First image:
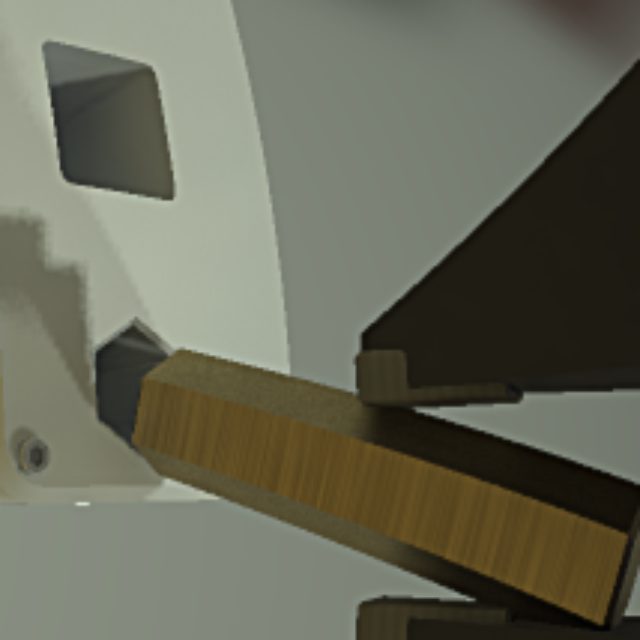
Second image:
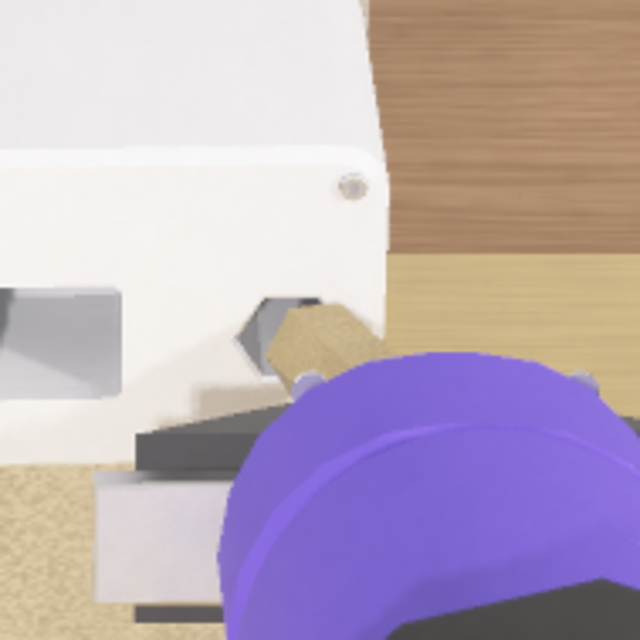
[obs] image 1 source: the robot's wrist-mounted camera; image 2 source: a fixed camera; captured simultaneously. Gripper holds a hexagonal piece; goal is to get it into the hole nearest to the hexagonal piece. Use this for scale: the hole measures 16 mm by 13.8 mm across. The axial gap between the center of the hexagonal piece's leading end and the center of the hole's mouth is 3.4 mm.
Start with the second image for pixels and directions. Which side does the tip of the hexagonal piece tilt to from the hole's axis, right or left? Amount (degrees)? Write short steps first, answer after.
Tip at [312, 347]
10 mm back along its center line: [336, 370]
If it were straight, that would be at [316, 385]
The difference has a component of 21.5 px right
At about 6.85 px/mm, that's 21.5 / 6.85 = 3.1 mm
Its tail end leans asin(3.1 / 10) = 18° that way, so its tip points left
=> 18 degrees left
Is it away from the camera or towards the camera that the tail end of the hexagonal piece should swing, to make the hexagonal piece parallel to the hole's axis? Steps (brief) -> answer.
Tip at [312, 347]
10 mm back along its center line: [336, 370]
If it were straight, that would be at [316, 385]
The difference has a component of 10.5 px towards the camera
At about 5.69 px/mm, that's 10.5 / 5.69 = 1.8 mm
Its tail end leans asin(1.8 / 10) = 10° that way, so its tip points away from the camera
=> away
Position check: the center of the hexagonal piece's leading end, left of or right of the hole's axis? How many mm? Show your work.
Tip at [312, 347], hole at [290, 339]
Gap along the axis ≈ 3.4 mm
Pushed straight in, it lands at [311, 334]
Its miss has a component of 21.7 px right
Scale that way ≈ 6.69 px/mm
Offset = 21.7 / 6.69 = 3.2 mm
=> 3.2 mm right
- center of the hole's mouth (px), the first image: [140, 387]
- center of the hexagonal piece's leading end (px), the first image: [164, 410]
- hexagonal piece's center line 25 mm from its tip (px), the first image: [336, 465]
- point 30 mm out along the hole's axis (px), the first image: [319, 358]
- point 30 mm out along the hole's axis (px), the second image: [301, 457]
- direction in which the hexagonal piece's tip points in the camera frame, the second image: [-0.38, -0.23, 0.90]
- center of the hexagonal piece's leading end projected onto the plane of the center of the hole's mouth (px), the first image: [147, 412]
